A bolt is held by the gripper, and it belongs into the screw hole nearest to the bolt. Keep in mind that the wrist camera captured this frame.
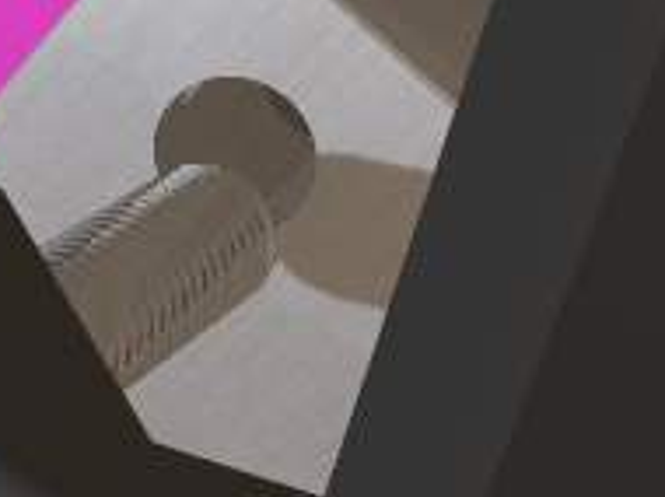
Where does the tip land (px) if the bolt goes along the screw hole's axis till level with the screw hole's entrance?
(253, 192)

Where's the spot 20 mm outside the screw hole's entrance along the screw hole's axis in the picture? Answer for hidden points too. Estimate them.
(124, 245)

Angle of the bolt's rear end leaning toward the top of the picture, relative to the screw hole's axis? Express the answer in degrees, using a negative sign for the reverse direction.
6.3

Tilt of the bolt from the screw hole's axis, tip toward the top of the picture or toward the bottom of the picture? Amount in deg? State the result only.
down, 6.3°

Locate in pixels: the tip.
(202, 236)

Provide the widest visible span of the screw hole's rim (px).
167 px

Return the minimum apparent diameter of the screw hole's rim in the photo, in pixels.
152 px

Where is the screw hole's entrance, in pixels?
(233, 155)

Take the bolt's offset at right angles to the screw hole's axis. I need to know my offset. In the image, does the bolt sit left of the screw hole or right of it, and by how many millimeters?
Right of it, 2 mm

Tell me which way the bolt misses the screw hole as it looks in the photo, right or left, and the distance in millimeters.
Right, 2 millimeters

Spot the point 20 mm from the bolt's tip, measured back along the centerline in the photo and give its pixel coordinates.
(94, 308)

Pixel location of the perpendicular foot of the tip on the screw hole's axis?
(181, 198)

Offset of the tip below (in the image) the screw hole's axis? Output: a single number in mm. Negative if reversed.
3

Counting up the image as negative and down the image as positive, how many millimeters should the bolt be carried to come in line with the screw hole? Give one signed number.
-3 mm
